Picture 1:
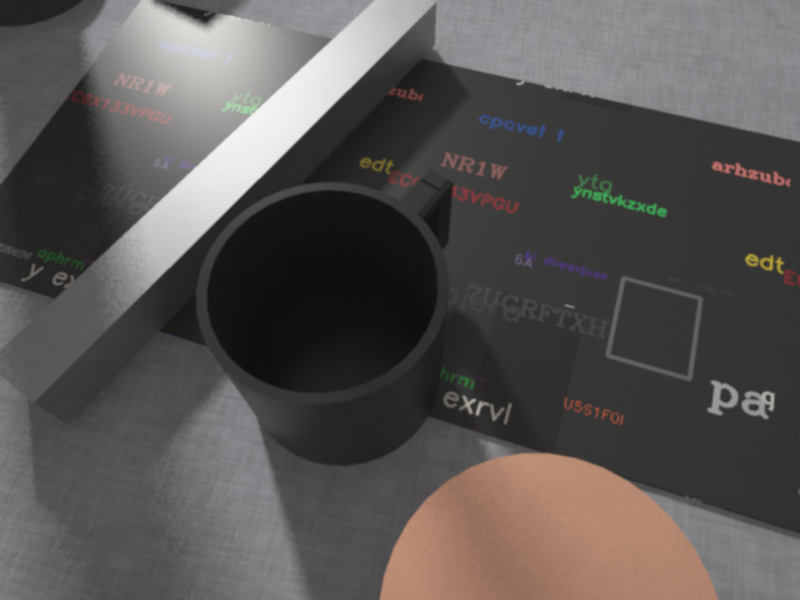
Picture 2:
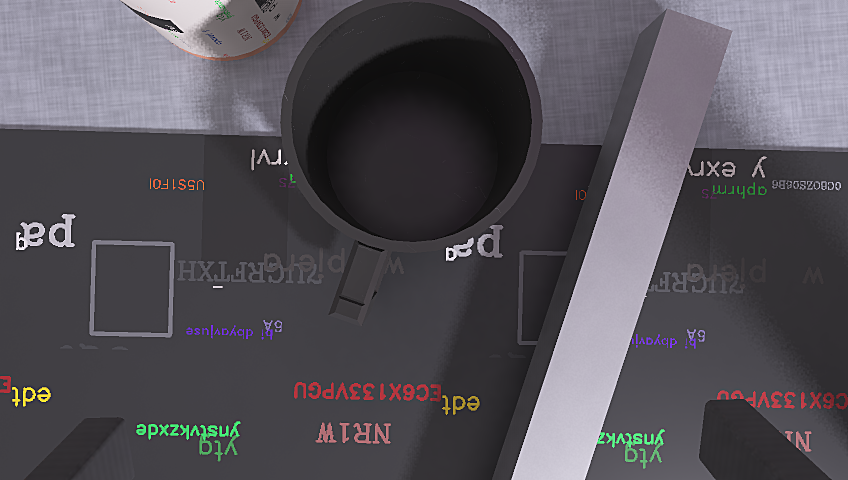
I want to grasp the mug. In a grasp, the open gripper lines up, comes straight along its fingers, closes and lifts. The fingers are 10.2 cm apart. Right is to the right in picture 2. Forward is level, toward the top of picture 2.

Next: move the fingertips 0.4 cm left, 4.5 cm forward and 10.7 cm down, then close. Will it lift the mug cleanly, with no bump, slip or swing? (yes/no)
yes

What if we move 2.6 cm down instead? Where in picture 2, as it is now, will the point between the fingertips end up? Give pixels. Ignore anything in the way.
(417, 399)

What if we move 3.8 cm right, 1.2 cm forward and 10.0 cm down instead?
(522, 308)

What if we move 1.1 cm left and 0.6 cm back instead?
(354, 470)

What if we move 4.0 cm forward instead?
(418, 213)

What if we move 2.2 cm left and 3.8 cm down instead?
(326, 385)
